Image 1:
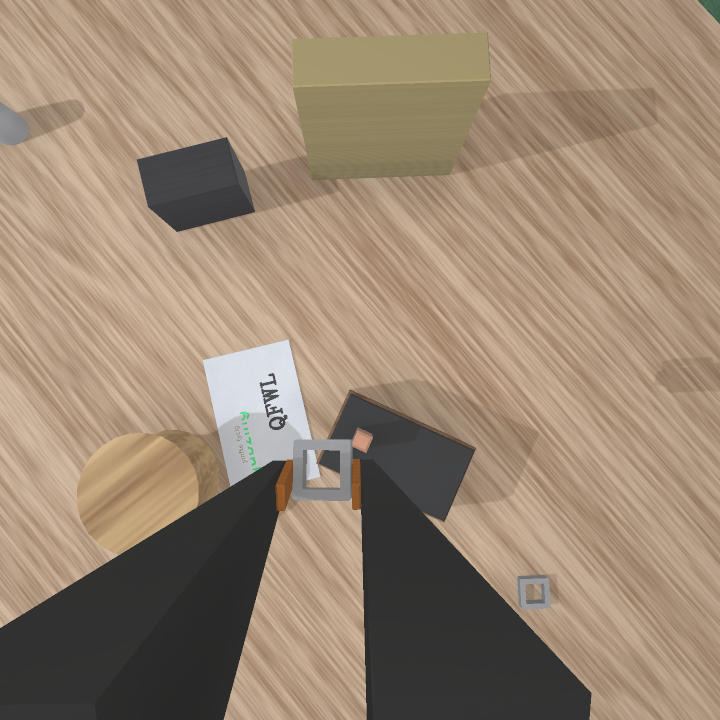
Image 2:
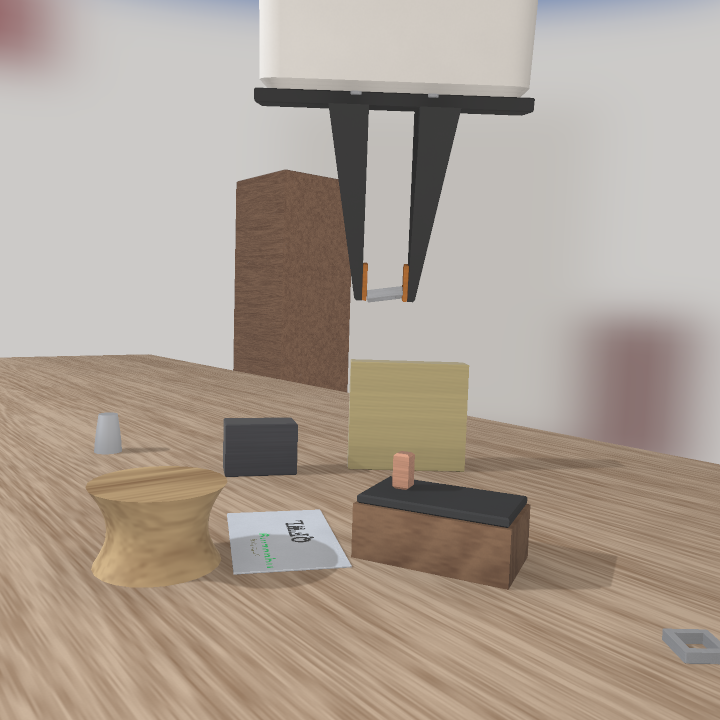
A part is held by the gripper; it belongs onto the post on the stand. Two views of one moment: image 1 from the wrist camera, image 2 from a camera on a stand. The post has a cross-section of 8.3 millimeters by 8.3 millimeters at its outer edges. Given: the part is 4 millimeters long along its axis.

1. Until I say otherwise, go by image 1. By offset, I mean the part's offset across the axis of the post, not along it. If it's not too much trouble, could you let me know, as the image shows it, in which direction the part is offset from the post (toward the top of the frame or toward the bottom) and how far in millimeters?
Toward the top of the frame, 2.4 mm
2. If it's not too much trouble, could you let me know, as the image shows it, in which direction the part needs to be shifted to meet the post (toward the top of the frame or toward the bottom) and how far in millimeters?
Toward the bottom of the frame, 2.4 mm
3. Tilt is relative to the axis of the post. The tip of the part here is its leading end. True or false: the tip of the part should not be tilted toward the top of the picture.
False
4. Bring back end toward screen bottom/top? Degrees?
Toward screen bottom, 6°
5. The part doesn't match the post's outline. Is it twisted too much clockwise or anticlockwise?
anticlockwise
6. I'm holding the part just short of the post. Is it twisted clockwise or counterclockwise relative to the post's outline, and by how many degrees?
Counterclockwise, 25 degrees.
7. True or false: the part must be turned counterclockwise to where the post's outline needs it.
False
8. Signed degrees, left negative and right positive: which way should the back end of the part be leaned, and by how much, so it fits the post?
+9°
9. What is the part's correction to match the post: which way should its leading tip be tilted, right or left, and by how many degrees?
Left, 9 degrees
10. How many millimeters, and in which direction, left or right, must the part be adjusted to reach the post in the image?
12.3 mm, right
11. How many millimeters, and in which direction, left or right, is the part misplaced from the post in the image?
12.3 mm, left
